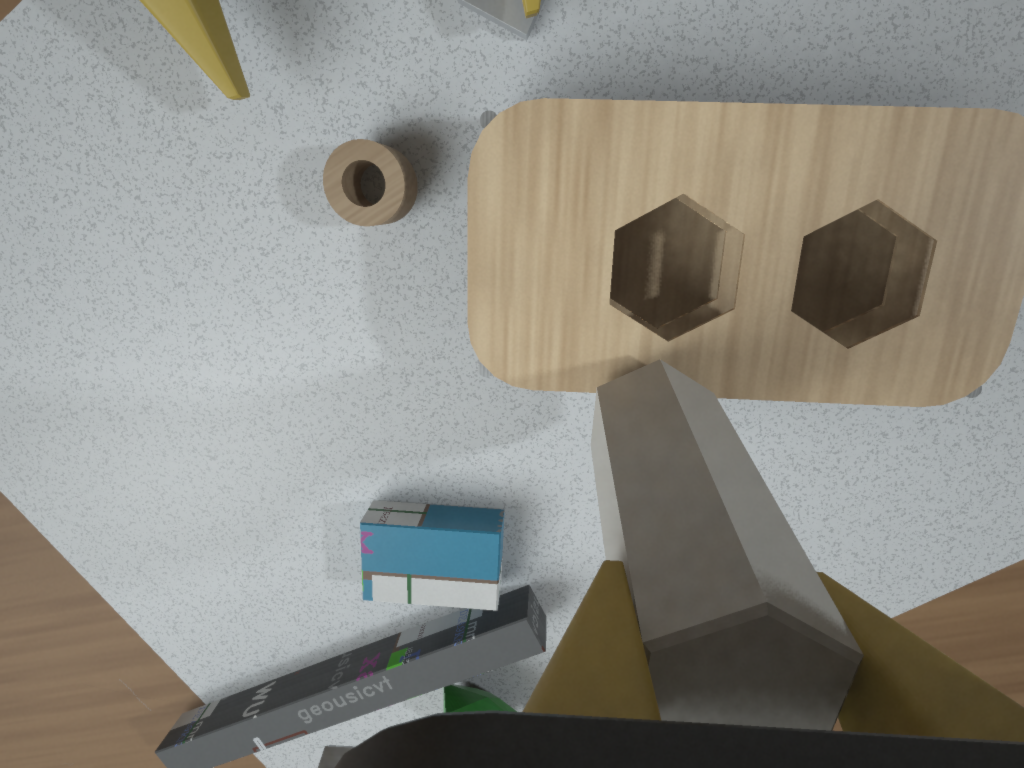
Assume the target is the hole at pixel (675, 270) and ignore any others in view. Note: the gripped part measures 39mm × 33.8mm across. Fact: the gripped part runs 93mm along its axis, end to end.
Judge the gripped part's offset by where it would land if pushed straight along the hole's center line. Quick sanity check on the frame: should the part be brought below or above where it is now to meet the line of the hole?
Above
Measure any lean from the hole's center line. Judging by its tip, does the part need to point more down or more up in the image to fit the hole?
down
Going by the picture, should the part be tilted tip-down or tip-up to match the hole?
tip-down
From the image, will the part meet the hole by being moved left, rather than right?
No
